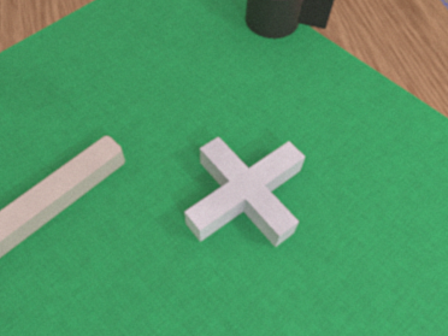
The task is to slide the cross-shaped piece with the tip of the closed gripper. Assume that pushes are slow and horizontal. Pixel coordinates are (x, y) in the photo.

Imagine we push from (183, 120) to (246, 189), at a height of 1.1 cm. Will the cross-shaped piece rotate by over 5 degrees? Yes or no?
No
